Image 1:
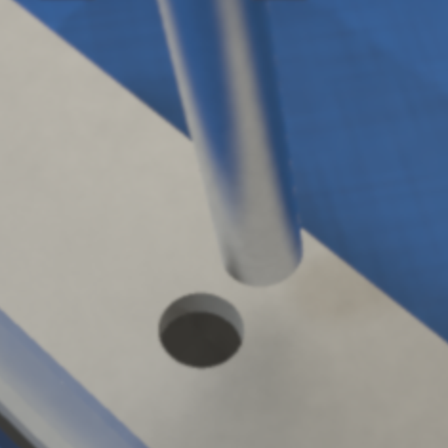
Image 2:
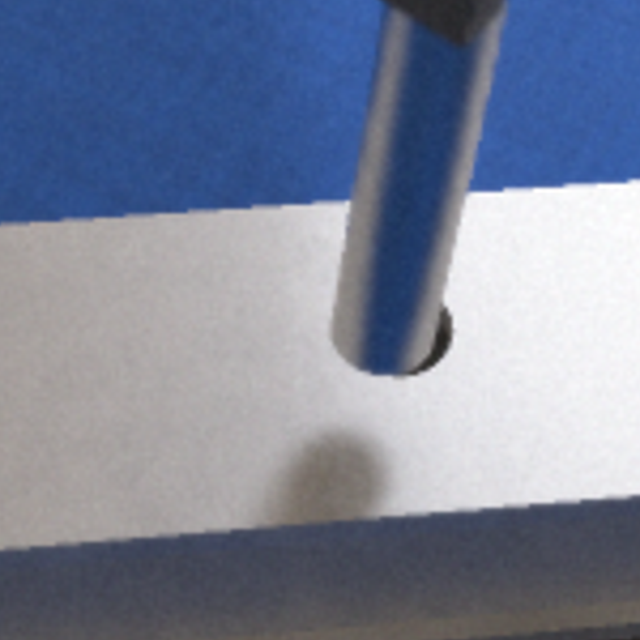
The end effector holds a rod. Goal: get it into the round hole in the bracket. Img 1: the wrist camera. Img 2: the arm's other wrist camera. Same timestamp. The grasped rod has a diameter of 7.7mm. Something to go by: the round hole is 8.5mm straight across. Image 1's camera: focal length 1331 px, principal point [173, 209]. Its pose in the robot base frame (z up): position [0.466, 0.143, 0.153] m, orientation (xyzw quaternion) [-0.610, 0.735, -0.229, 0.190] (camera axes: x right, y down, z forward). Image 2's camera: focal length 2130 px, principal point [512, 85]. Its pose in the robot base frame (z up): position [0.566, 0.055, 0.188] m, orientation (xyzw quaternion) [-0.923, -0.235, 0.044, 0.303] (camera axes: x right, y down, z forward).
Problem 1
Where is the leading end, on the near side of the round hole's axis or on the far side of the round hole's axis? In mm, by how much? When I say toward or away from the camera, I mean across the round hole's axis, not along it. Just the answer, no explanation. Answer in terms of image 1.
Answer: far side, 3.1 mm

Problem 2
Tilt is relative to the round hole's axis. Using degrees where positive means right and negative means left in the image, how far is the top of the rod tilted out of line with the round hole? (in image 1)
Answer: -9°

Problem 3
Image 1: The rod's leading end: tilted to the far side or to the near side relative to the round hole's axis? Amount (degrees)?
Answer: far side, 1°

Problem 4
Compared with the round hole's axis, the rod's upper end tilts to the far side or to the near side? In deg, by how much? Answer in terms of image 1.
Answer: near side, 1°

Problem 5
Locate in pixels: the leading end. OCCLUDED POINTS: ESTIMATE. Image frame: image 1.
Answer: [262, 256]

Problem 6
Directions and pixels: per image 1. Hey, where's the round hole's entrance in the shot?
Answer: [201, 329]

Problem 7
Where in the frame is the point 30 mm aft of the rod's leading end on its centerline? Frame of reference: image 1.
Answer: [221, 42]

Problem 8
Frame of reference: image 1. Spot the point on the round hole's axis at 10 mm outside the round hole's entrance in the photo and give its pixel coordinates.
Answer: [203, 276]

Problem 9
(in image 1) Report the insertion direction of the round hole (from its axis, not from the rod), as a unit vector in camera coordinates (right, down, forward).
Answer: [0.00, 0.57, 0.82]

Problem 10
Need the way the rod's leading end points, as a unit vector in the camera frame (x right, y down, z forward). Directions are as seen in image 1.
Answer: [0.16, 0.56, 0.81]

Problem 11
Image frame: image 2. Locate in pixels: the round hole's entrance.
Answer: [400, 329]

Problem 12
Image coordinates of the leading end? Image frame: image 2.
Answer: [381, 339]

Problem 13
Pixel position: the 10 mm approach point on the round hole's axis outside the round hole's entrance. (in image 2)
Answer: [402, 265]

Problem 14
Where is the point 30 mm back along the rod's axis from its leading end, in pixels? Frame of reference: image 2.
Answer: [433, 66]

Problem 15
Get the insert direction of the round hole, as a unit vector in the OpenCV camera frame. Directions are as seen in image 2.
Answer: [-0.06, 0.58, 0.81]

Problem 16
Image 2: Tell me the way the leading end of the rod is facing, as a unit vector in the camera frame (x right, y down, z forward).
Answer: [-0.16, 0.67, 0.73]

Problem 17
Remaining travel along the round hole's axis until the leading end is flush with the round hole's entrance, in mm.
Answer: 9.3 mm

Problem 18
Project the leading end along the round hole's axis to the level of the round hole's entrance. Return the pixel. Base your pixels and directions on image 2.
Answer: [379, 397]

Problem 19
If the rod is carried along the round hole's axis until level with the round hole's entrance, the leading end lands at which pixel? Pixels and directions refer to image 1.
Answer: [257, 306]
